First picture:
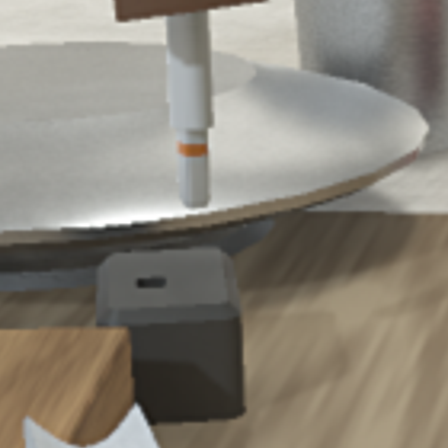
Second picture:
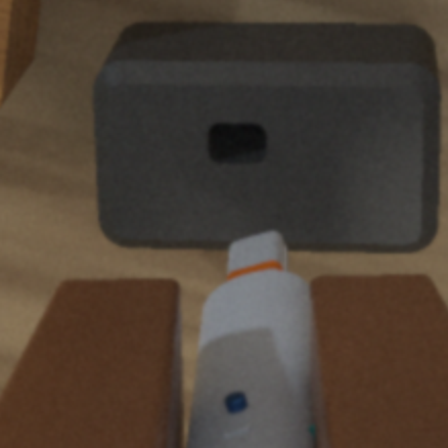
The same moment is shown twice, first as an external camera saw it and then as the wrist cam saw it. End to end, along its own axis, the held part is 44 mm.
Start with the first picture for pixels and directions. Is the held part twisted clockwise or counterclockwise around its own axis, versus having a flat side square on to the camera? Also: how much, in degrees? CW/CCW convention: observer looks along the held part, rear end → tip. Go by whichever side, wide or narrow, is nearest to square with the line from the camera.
Hard to tell from this view: somewhere between 5 degrees clockwise and 37 degrees counterclockwise. A closer look or another angle would help.

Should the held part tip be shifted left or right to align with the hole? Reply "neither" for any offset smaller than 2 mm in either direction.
Left

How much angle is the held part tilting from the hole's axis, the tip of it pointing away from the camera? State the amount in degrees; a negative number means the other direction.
-3

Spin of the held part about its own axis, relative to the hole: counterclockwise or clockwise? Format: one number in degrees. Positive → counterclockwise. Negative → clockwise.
+17

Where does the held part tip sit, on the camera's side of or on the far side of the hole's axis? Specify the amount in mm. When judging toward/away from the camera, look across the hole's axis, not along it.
Far side, 3 mm

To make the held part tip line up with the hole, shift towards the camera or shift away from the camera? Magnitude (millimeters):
Towards, 3 mm
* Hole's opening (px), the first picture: (151, 282)
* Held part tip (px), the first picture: (195, 206)
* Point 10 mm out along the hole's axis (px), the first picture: (148, 205)
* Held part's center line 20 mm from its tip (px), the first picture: (188, 49)
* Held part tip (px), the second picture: (259, 248)
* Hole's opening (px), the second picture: (237, 143)
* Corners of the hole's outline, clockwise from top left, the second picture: (207, 122), (266, 123), (266, 164), (208, 163)
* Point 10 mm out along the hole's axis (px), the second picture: (227, 185)
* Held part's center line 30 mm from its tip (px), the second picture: (250, 436)
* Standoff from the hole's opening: 9 mm
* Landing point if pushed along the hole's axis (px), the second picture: (266, 207)
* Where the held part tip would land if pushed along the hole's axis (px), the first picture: (198, 275)
